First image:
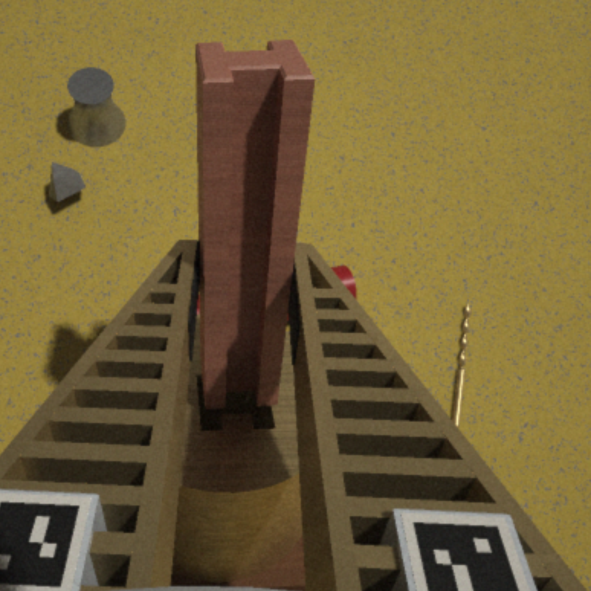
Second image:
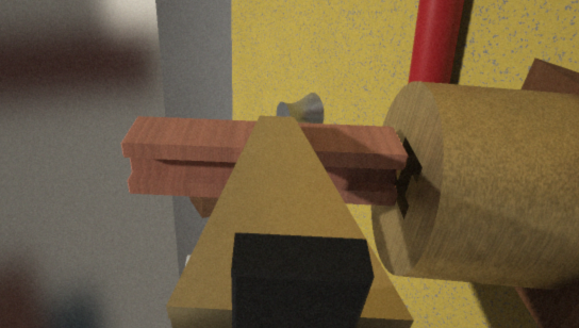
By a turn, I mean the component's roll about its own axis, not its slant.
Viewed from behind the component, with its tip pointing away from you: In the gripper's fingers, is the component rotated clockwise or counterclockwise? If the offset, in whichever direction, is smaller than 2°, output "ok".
counterclockwise
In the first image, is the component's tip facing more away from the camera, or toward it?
away
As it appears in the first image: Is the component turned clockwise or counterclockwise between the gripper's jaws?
counterclockwise
